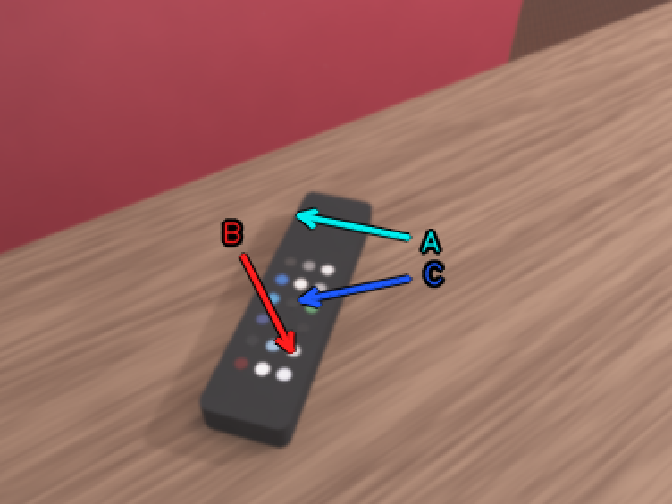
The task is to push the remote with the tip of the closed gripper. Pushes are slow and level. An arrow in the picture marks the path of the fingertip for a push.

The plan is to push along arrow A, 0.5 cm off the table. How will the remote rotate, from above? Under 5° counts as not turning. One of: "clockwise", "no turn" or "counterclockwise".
counterclockwise
